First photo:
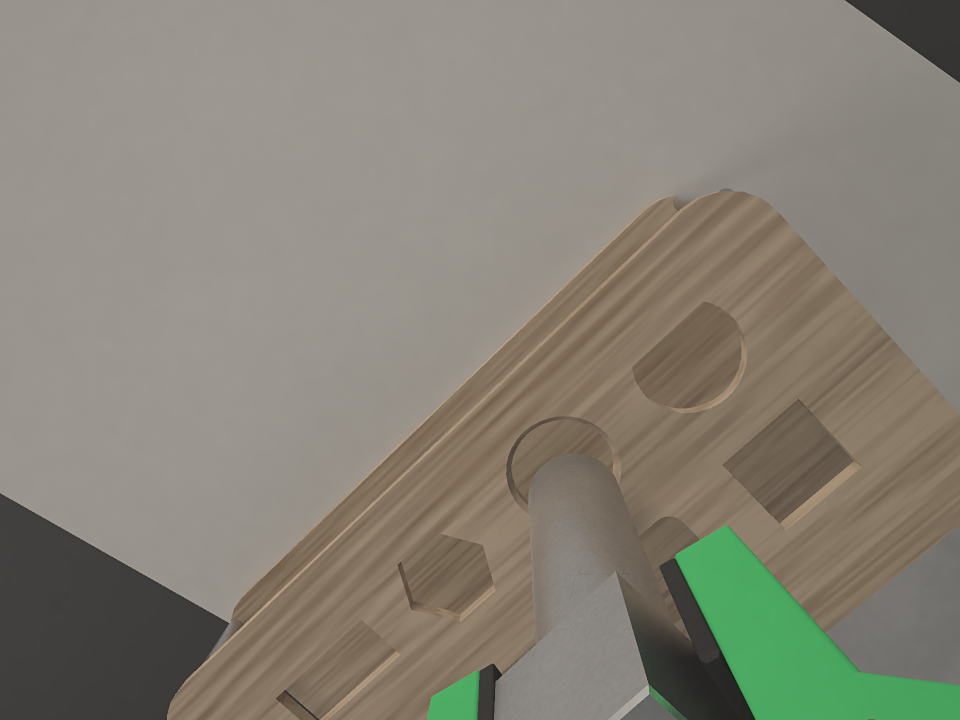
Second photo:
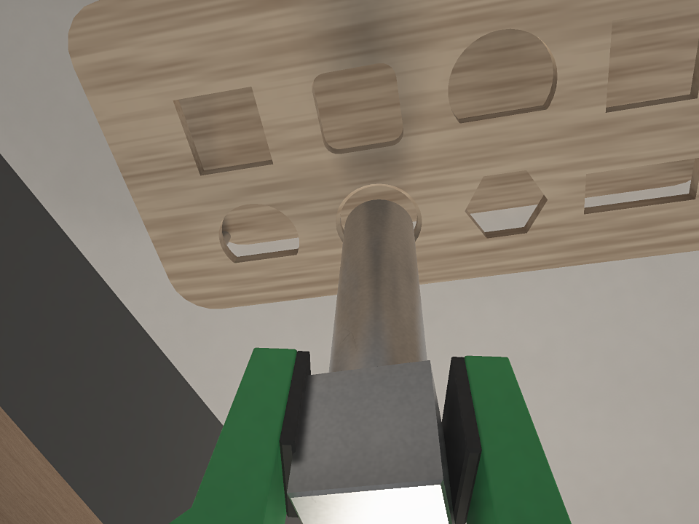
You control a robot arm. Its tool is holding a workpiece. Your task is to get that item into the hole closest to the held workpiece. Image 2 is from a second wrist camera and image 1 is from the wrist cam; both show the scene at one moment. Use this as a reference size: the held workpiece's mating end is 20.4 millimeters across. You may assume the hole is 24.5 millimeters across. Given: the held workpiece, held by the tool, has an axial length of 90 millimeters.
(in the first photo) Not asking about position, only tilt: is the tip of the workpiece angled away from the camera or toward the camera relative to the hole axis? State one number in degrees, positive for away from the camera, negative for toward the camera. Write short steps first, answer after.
If it were straight, the workpiece would be seen about 23° from end-on
It's seen about 22° from end-on
Its tail end leans 23 - 22 = 1° toward the camera, so its tip points away from the camera
Final answer: 1

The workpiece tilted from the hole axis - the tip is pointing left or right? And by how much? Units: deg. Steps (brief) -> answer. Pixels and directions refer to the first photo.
Tip at (574, 497)
50 mm back along its center line: (600, 617)
If it were straight, that would be at (604, 622)
The difference has a component of 3.5 px left
At about 6.49 px/mm, that's 3.5 / 6.49 = 0.5 mm
Its tail end leans asin(0.5 / 50) = 1° that way, so its tip points right
Final answer: 1° right

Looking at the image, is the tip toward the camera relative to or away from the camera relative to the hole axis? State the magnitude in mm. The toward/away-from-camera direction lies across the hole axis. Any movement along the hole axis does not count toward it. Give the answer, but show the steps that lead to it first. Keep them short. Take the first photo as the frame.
The first photo: tip at (574, 497), hole at (563, 471)
The second photo: tip at (378, 230), hole at (378, 223)
Let g be the gap along the axis, d the offset away from the first photo's camera, and s the offset to the right in the first photo
s ≈ 1.0 mm
In the first photo it looks 6.0 mm out along the axis: 0.36 g + 0.93 d - 0.01 s = 6.0
In the second photo it looks 2.0 mm out along the axis: 0.48 g - 0.82 d - 0.32 s = 2.0
Solving: g = 9.6 mm, d = 2.8 mm
Final answer: 2.8 mm away
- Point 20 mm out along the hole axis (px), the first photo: (571, 505)
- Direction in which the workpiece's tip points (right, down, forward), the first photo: [0.04, -0.18, 0.98]
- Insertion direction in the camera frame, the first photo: [0.02, -0.20, 0.98]
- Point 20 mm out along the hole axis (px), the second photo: (378, 257)
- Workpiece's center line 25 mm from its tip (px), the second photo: (378, 280)
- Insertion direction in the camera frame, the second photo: [0.04, -0.54, 0.84]
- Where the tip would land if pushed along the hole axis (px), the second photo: (379, 215)
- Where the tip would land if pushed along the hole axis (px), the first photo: (570, 481)

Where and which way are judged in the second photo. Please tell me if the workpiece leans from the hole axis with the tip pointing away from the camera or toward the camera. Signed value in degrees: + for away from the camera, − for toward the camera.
-1

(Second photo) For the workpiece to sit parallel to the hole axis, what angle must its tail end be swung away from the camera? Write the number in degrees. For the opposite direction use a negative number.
-1
